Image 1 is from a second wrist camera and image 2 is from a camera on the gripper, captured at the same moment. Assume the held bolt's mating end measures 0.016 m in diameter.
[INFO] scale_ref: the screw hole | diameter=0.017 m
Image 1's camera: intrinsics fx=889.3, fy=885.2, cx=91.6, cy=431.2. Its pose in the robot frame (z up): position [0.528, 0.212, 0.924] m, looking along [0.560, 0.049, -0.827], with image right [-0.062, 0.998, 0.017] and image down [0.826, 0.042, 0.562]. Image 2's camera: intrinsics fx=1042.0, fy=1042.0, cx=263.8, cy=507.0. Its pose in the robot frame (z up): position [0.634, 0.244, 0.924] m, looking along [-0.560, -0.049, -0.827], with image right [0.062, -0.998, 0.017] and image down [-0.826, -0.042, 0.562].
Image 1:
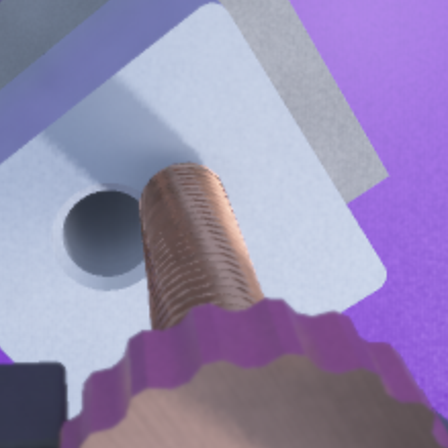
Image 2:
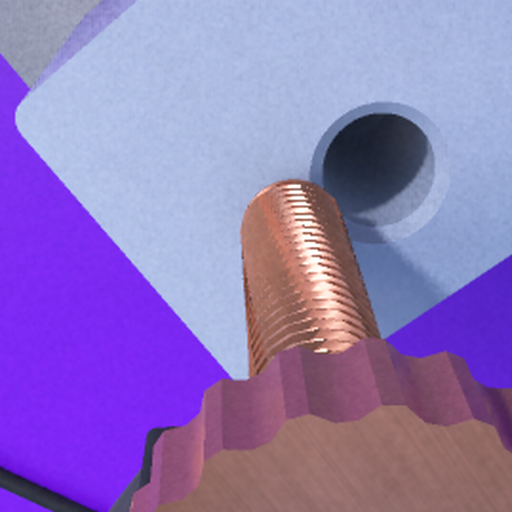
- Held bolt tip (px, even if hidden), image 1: [182, 205]
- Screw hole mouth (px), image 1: [108, 238]
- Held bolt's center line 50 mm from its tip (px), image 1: [212, 336]
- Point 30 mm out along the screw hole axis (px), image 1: [114, 311]
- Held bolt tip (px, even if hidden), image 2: [292, 229]
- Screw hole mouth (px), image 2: [380, 175]
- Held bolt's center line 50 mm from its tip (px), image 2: [320, 385]
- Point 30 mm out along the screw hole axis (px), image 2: [406, 247]
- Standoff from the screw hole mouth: 2.4 mm
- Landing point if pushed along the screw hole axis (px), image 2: [291, 223]
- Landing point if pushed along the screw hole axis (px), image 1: [181, 200]
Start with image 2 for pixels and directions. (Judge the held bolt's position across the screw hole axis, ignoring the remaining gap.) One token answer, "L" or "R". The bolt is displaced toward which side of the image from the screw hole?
L
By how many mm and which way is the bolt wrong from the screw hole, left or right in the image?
14.5 mm left
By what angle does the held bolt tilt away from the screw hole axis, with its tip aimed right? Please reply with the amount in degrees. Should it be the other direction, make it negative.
-1
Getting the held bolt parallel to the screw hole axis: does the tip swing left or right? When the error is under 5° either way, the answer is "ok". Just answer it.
ok
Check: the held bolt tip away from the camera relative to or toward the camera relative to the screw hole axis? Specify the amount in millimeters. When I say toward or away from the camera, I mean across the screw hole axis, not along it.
Away, 3.6 mm
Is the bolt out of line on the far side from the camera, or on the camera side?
On the far side from the camera, 3.6 mm.
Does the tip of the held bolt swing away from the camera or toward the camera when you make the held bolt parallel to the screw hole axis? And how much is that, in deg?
Away, 1°
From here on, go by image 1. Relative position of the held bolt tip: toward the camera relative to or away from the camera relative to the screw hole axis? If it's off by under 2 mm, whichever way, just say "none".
Toward
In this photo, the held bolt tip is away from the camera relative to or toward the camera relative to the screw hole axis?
Toward
